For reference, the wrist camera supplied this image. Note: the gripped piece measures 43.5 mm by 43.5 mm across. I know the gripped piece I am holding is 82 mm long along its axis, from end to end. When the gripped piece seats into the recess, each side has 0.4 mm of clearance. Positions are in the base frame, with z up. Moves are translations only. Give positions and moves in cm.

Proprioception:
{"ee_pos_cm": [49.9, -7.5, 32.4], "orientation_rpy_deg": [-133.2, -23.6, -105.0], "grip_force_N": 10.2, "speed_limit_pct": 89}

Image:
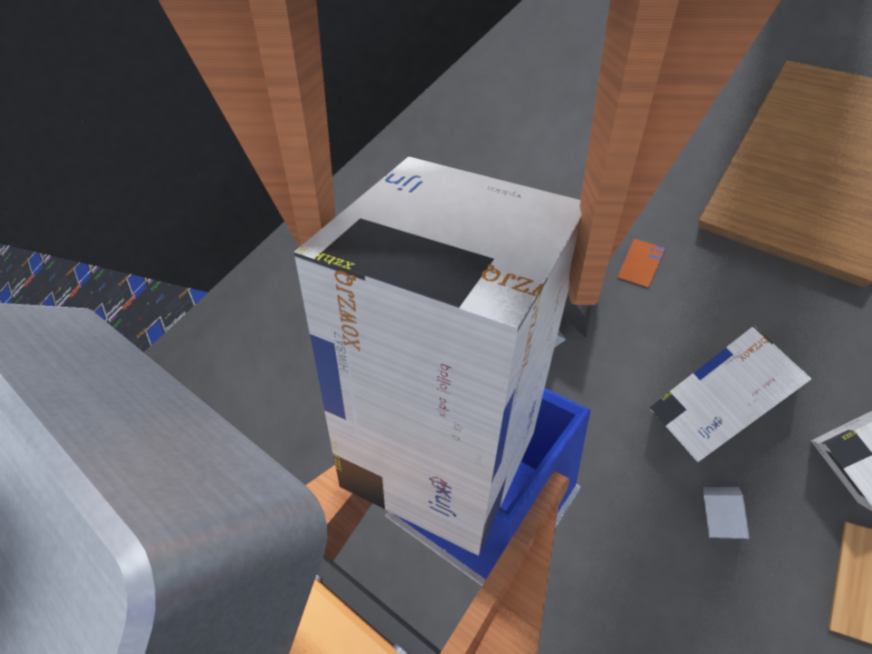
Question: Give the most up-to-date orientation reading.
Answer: [-133.2, -23.6, -105.0]
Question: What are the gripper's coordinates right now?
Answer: [49.9, -7.5, 32.4]
